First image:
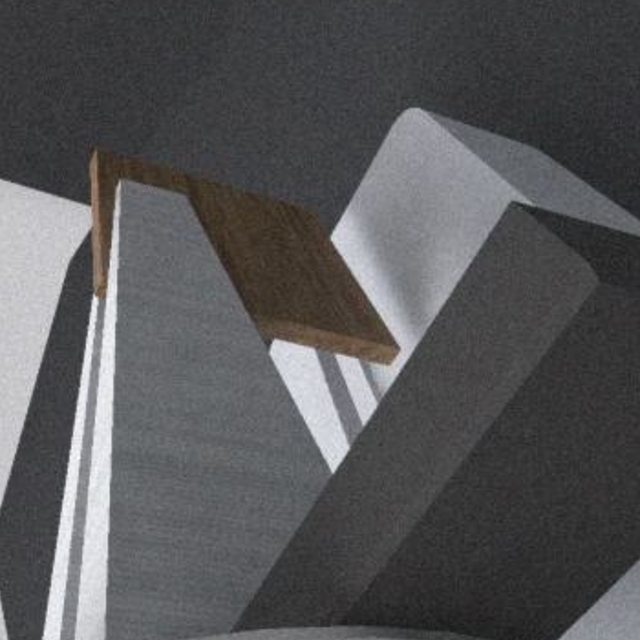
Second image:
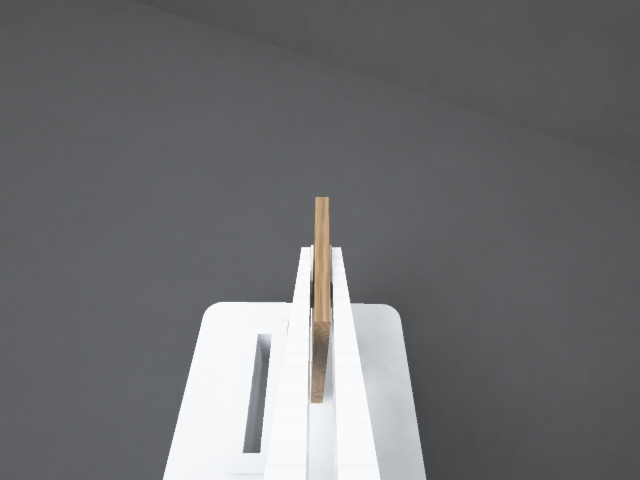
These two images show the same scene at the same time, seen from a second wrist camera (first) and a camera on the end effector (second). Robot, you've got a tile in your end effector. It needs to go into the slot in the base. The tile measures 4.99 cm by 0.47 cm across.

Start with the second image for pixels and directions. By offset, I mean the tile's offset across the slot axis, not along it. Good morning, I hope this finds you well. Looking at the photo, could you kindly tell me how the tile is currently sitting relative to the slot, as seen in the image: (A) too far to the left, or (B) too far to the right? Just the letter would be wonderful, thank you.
B
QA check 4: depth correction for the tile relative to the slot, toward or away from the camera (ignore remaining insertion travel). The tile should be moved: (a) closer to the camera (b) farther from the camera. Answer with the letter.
a
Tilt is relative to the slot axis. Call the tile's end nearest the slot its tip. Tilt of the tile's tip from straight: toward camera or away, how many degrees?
Away, 6°
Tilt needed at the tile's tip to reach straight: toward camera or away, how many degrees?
Toward, 6°
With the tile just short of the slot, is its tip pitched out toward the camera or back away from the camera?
Back away from the camera
